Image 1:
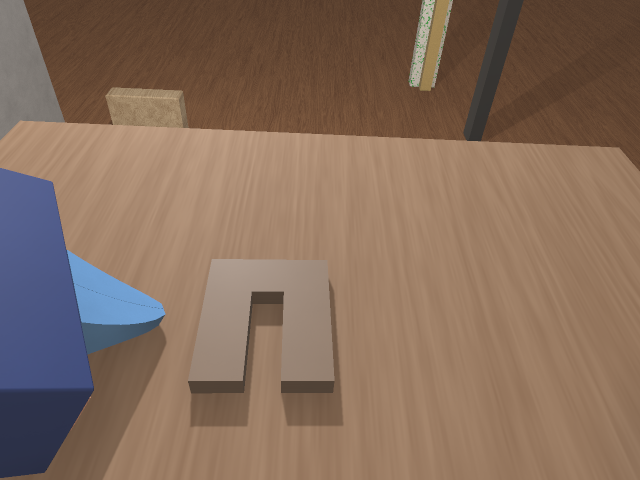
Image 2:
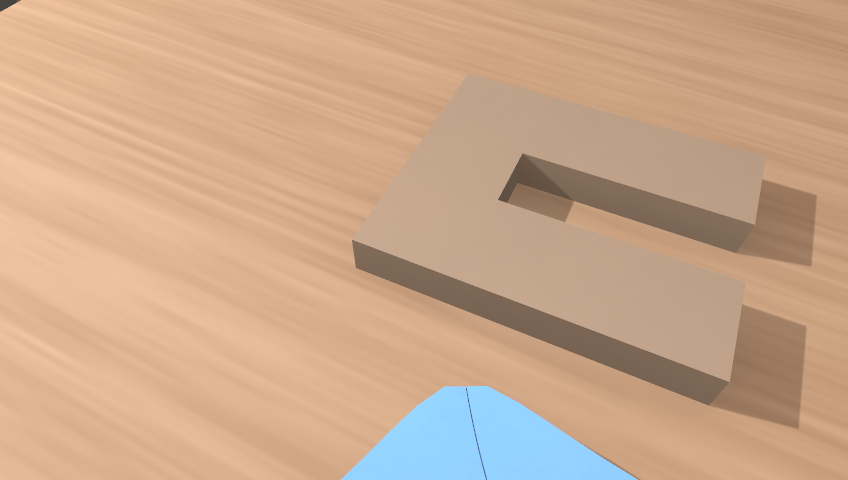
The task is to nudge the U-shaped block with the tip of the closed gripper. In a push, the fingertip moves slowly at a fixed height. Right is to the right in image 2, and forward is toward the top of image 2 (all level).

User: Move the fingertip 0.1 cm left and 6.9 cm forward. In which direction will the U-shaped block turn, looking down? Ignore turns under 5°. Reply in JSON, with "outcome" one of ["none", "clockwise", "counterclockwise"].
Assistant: {"outcome": "clockwise"}
